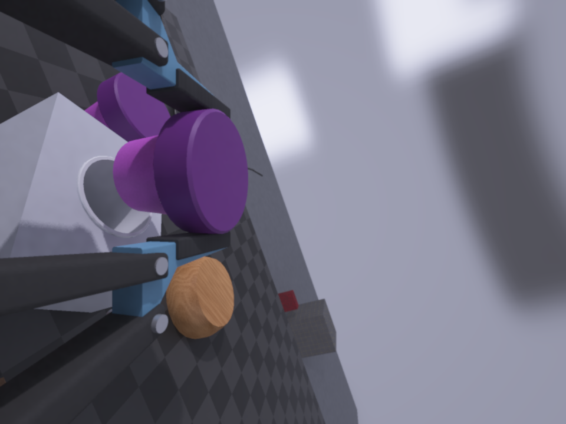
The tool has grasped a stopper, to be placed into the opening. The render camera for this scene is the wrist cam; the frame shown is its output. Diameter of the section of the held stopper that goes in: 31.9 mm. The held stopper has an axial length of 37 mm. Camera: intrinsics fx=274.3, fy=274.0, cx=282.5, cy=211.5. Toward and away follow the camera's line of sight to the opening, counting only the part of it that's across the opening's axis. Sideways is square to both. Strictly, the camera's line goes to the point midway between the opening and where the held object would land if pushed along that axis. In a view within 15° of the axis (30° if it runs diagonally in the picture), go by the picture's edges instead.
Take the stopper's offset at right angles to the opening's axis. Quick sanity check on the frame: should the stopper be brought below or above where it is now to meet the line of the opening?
Below

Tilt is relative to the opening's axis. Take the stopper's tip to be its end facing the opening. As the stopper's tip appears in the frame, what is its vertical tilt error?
Tip tilted up

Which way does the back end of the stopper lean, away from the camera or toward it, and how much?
Toward the camera, 8 degrees.

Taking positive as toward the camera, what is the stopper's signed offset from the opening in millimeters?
+1 mm

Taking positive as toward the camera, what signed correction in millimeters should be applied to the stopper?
-1 mm

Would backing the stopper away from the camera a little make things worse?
No
